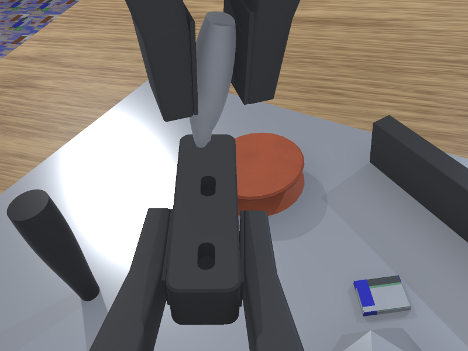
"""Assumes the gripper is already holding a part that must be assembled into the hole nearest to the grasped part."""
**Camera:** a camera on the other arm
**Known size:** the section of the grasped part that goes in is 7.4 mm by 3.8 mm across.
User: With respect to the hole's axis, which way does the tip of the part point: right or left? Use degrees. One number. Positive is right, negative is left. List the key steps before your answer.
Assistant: Tip at (199, 142)
30 mm back along its center line: (217, 34)
If it were straight, that would be at (193, 31)
The difference has a component of 24.2 px right
At about 4.84 px/mm, that's 24.2 / 4.84 = 5.0 mm
Its back end leans asin(5.0 / 30) = 10° that way, so its tip points left
Answer: -10
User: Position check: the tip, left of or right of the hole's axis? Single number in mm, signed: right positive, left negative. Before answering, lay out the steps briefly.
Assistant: Tip at (199, 142), hole at (208, 185)
Gap along the axis ≈ 16.7 mm
Pushed straight in, it lands at (201, 187)
Its miss has a component of 6.6 px left
Scale that way ≈ 3.56 px/mm
Offset = 6.6 / 3.56 = 1.9 mm
Answer: -1.9
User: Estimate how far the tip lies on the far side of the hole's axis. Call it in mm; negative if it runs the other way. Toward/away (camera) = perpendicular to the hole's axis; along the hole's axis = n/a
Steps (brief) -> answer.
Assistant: Tip at (199, 142), hole at (208, 185)
Gap along the axis ≈ 16.7 mm
Pushed straight in, it lands at (201, 187)
Its miss has a component of 1.4 px towards the camera
Scale that way ≈ 2.56 px/mm
Offset = 1.4 / 2.56 = 0.5 mm
Answer: -0.5
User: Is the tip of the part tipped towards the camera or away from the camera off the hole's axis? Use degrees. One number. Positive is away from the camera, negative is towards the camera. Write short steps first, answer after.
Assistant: If it were straight, the part would be seen about 50° from end-on
It's seen about 49° from end-on
Its back end leans 50 - 49 = 1° towards the camera, so its tip points away from the camera
Answer: 1
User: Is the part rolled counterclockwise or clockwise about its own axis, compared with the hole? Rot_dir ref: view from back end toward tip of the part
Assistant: counterclockwise
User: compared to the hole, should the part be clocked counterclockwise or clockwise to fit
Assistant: clockwise
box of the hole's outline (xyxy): [200, 175, 215, 196]
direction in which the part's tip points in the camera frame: [-0.18, 0.69, 0.70]
